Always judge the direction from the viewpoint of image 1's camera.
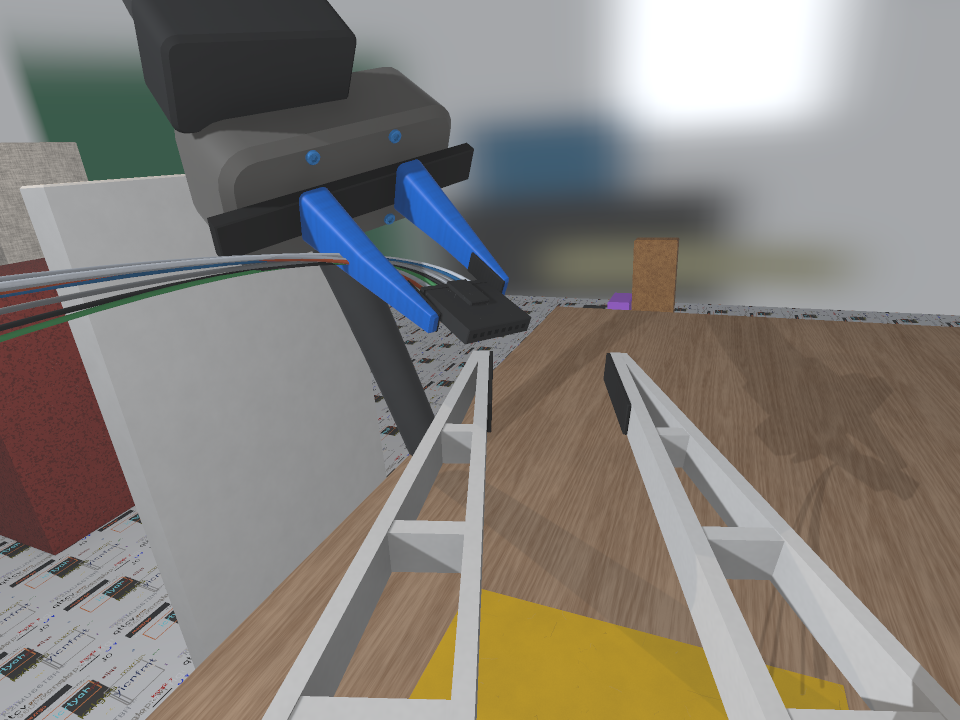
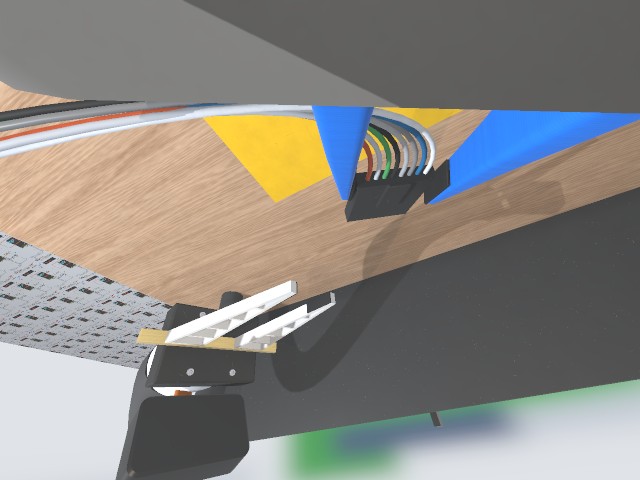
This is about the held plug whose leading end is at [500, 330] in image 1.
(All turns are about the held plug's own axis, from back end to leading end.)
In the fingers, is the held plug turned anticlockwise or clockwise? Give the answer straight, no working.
Clockwise
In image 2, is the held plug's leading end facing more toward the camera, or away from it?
Away
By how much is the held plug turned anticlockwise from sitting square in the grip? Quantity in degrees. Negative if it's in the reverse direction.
-14
